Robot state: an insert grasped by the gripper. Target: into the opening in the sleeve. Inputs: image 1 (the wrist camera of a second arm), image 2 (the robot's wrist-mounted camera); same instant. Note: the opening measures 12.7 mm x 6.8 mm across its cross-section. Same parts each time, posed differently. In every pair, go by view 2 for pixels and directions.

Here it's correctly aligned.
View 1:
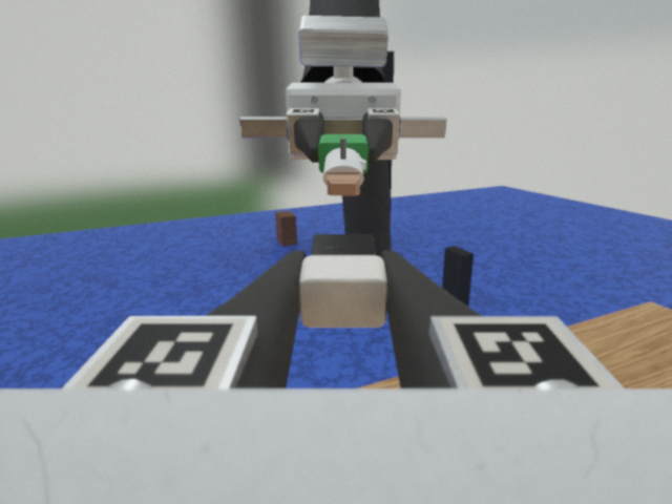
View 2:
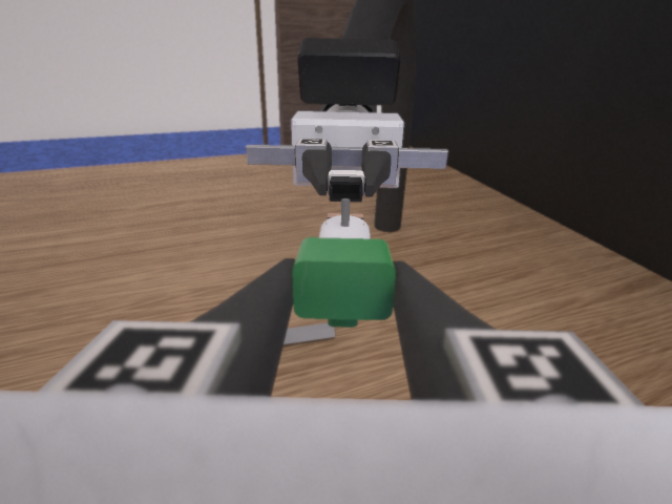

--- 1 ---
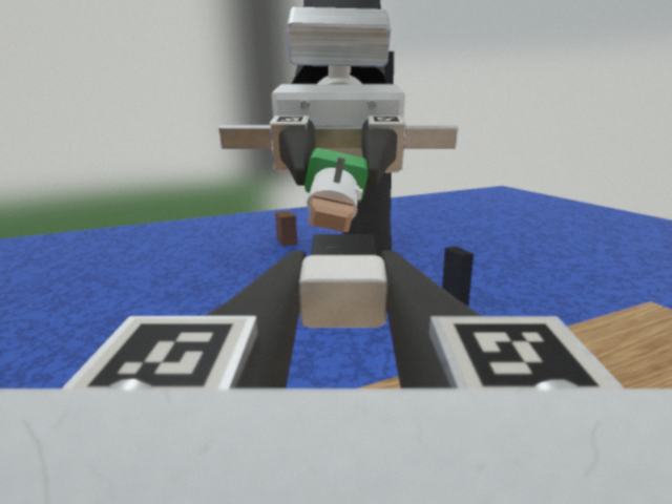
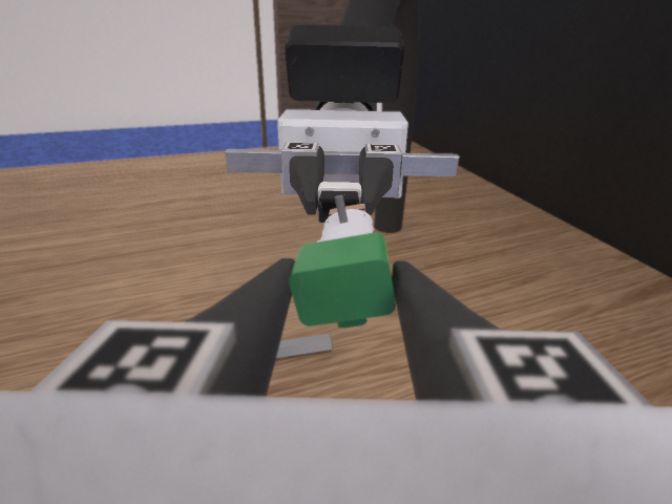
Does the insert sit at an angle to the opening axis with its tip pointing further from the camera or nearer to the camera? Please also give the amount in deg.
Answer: 3° nearer
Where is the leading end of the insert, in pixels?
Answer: (349, 212)
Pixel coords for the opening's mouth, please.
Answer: (338, 211)
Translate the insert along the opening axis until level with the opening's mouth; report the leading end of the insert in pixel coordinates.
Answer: (349, 203)

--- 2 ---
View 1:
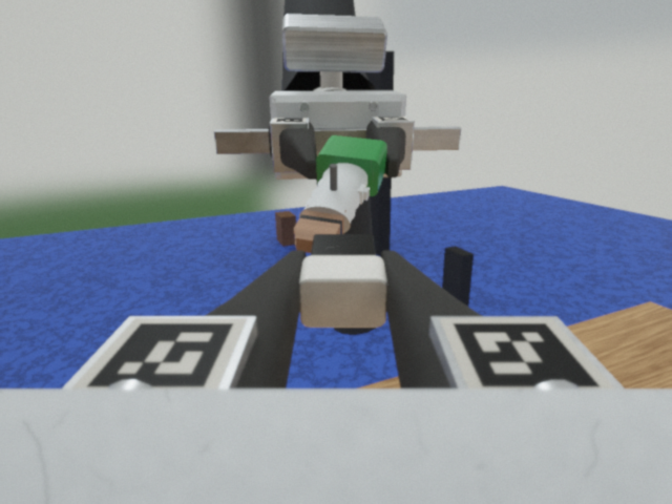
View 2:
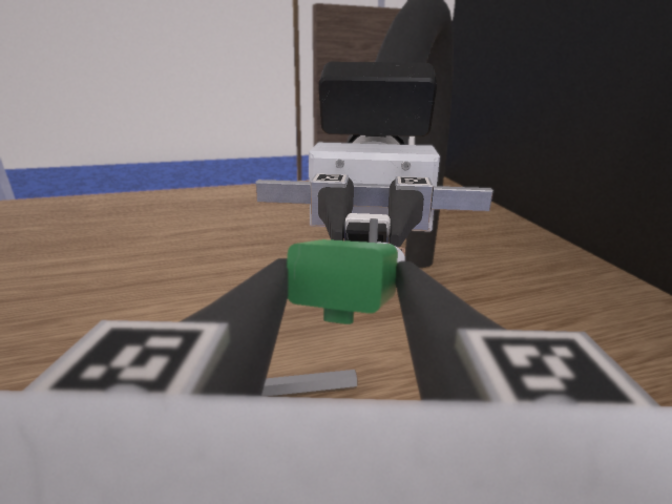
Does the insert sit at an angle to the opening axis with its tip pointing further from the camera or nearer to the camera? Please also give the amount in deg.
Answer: 11° further
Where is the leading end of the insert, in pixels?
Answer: (389, 254)
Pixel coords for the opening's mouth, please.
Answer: (365, 243)
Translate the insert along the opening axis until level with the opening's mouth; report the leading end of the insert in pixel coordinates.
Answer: (389, 249)

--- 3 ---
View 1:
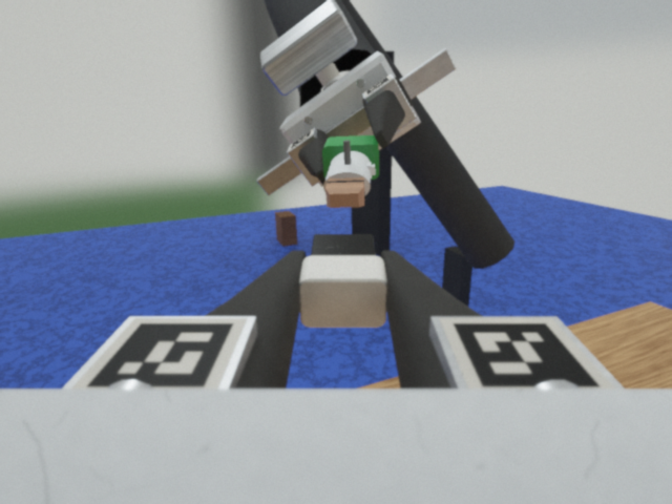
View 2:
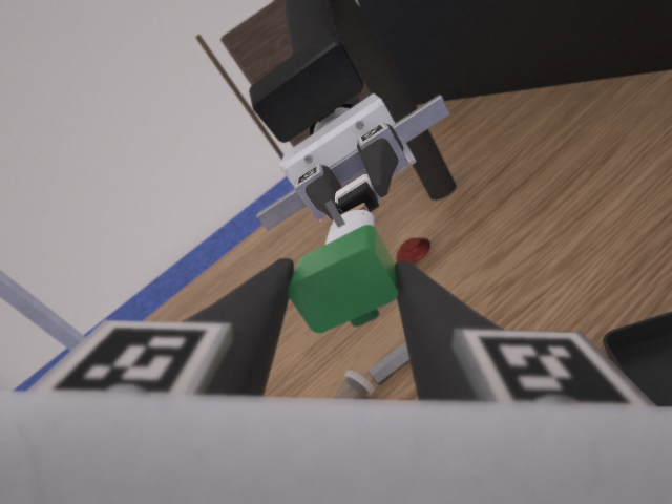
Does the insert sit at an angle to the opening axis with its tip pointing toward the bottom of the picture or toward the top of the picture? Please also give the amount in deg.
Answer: 2° up
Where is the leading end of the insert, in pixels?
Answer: (353, 215)
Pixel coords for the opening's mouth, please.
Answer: (358, 206)
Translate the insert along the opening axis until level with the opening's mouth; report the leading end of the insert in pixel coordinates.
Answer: (352, 199)

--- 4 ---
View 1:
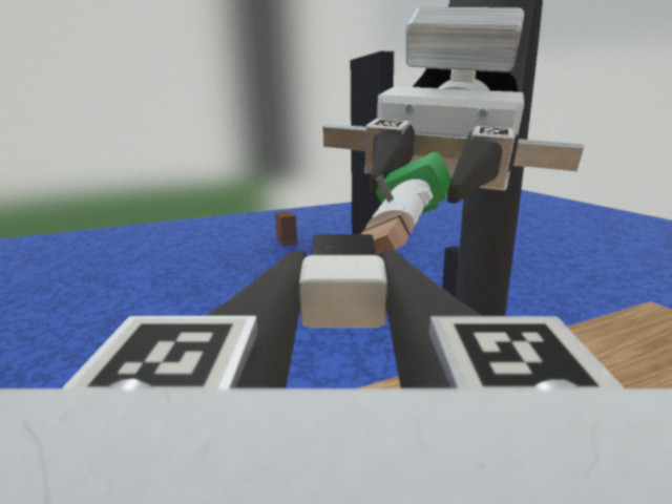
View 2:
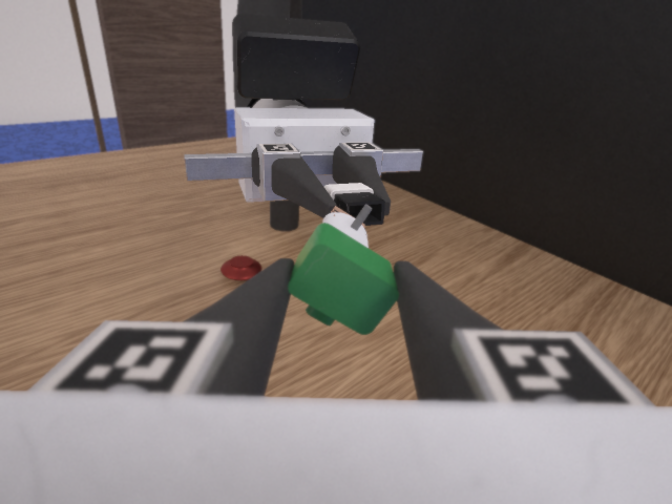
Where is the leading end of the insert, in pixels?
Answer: (345, 219)
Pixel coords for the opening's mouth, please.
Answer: (365, 213)
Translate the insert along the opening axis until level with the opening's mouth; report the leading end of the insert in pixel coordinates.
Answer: (342, 217)
